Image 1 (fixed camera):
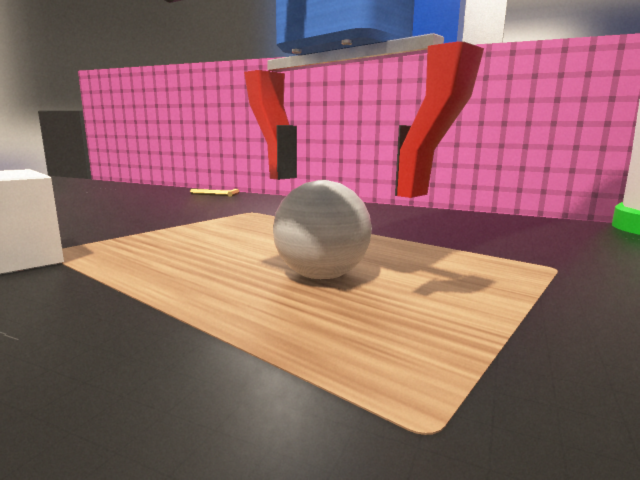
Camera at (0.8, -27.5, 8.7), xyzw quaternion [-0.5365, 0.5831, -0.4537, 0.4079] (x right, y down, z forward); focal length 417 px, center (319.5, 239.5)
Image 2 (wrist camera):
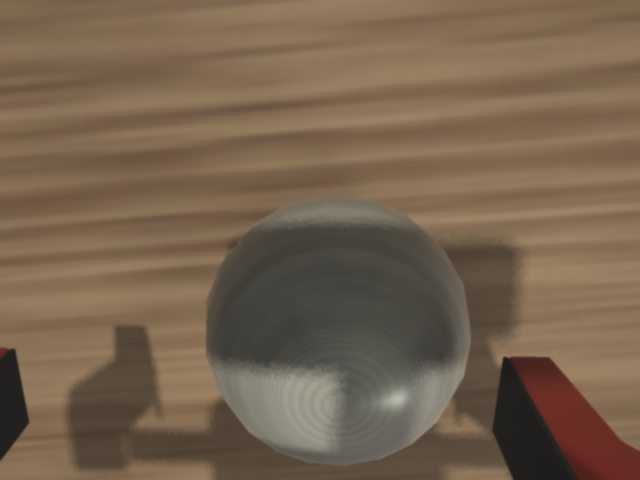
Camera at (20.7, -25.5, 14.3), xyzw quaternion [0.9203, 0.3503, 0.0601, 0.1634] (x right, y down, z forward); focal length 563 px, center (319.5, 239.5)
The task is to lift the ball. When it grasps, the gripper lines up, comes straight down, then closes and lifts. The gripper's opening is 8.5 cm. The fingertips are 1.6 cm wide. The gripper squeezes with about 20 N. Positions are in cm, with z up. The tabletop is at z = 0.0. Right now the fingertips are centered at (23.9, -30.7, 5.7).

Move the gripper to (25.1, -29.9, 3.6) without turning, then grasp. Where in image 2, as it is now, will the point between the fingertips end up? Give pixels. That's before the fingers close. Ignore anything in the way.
(337, 342)

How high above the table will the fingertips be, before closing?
3.6 cm

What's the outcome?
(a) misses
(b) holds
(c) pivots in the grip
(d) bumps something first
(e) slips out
b

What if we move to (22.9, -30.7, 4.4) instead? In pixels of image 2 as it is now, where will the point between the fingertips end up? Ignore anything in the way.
(230, 320)

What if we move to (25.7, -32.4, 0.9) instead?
(292, 363)

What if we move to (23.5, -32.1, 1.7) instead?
(232, 322)

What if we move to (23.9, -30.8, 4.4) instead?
(263, 354)

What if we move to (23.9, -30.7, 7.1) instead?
(251, 441)

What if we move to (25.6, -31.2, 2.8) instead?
(315, 372)

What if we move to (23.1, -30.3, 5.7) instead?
(243, 351)
